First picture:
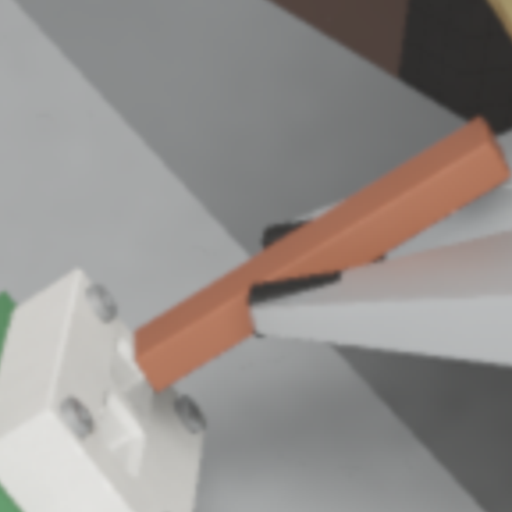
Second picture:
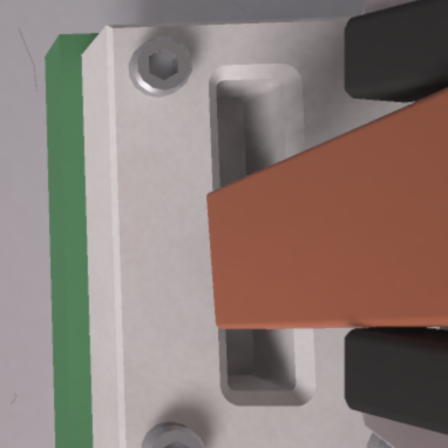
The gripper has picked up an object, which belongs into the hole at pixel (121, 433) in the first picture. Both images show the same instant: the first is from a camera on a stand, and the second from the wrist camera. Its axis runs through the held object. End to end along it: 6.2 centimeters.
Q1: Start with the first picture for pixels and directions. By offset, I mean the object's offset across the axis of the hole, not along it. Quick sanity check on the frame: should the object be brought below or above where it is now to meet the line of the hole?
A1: Below

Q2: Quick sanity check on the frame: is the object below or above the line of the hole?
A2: Above

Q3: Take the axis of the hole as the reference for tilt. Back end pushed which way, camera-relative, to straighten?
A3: Toward the camera.

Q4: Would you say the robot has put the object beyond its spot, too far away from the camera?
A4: Yes

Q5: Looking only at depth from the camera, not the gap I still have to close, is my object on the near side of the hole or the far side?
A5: It's on the far side.

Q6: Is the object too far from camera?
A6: Yes
